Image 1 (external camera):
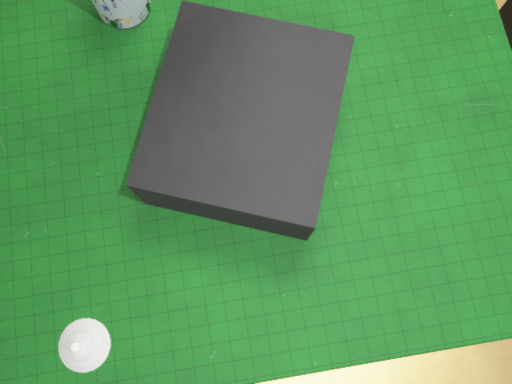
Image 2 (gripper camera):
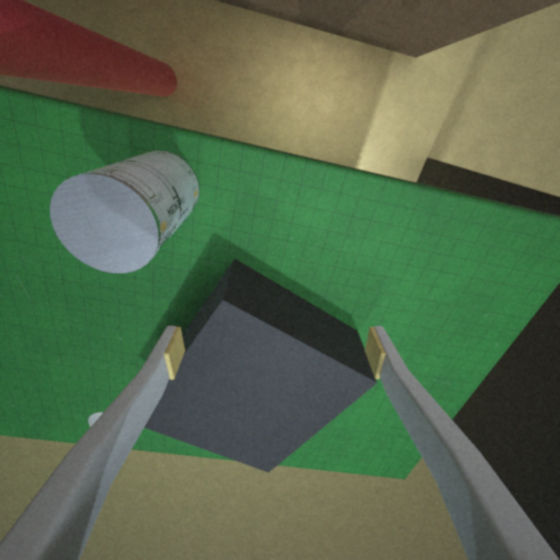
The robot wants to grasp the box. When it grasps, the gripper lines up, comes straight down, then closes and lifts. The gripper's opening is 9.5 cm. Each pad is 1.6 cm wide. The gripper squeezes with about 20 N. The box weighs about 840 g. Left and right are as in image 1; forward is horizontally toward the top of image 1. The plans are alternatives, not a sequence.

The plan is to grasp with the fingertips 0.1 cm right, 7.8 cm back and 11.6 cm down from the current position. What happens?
It slips out as the fingers close.

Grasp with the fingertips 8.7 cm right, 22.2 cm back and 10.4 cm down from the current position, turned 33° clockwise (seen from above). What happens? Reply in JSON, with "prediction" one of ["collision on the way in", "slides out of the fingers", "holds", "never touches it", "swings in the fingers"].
{"prediction": "collision on the way in"}

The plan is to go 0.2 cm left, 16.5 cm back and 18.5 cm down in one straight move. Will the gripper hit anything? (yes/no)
yes

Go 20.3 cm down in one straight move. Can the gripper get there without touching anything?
No.

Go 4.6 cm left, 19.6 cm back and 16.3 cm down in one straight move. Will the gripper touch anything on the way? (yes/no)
yes
